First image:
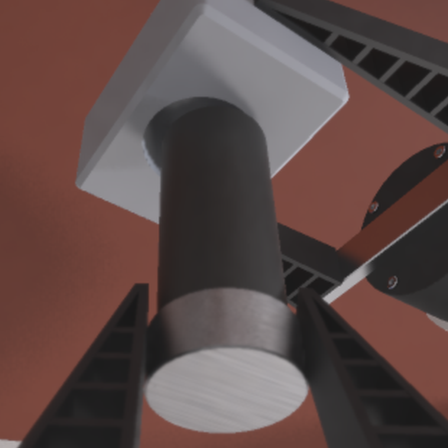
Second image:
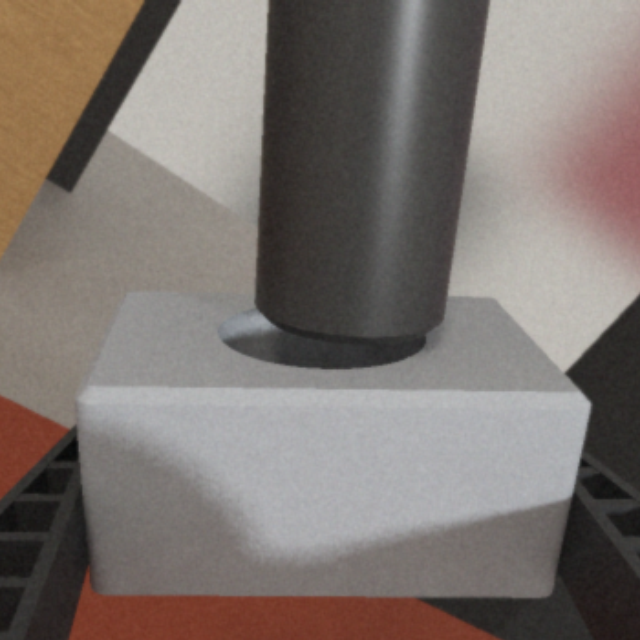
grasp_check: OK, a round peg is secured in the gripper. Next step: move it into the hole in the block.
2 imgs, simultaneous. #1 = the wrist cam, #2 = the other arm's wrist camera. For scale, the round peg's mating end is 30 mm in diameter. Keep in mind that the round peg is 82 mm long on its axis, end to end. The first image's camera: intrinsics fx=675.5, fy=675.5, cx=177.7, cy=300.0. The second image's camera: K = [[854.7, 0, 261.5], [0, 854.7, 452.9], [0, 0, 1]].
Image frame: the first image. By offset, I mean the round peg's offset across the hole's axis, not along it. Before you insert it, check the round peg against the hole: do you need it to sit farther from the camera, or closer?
Farther

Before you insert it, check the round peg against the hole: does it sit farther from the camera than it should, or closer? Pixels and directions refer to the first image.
Closer

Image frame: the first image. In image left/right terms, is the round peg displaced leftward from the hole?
No

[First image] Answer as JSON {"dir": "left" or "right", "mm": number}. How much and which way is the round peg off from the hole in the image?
{"dir": "right", "mm": 3.9}

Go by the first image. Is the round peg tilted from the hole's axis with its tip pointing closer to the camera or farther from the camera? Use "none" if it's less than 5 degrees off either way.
none

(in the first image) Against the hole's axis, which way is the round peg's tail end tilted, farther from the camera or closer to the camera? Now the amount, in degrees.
closer, 1 degree

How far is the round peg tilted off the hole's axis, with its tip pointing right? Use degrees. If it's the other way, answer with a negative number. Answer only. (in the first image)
-1
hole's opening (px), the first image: [200, 146]
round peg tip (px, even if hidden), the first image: [213, 147]
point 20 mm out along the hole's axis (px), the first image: [200, 193]
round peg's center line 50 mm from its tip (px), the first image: [220, 278]
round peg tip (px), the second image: [347, 317]
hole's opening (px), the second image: [321, 332]
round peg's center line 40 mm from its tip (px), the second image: [374, 39]
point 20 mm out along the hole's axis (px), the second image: [328, 206]
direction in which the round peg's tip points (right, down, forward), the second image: [-0.05, 0.90, 0.44]
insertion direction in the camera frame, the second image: [-0.02, 0.90, 0.44]
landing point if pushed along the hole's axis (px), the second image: [346, 336]
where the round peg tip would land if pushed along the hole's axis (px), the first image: [213, 140]

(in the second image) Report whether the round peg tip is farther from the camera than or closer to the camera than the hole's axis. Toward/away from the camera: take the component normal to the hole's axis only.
closer

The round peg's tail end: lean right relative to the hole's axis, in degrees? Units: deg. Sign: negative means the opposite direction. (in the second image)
1

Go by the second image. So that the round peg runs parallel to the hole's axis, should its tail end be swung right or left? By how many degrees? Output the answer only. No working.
left, 1 degree

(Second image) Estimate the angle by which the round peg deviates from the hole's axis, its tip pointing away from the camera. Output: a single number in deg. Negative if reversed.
-1
